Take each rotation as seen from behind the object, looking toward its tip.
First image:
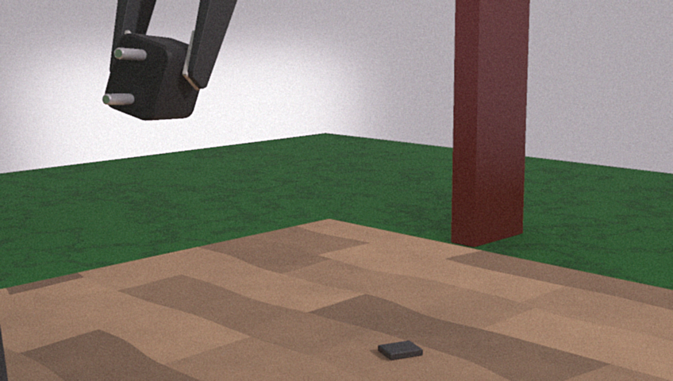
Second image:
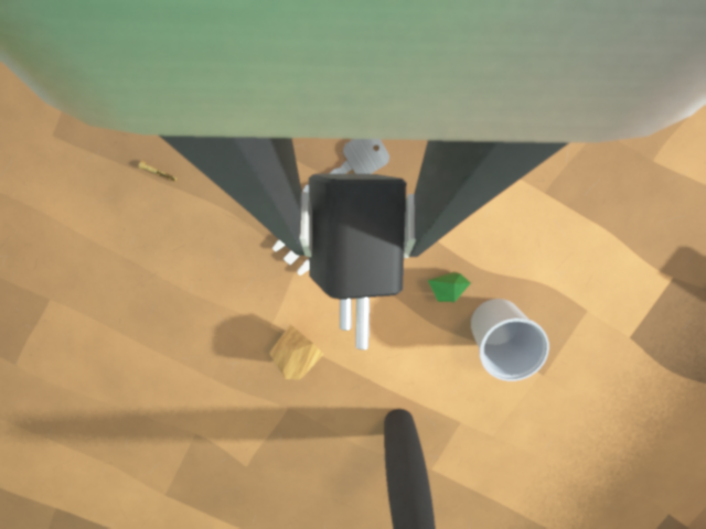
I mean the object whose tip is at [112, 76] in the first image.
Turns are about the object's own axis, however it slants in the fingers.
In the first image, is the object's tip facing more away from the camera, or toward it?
Toward
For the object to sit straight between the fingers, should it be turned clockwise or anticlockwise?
Clockwise
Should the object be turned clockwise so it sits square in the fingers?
Yes
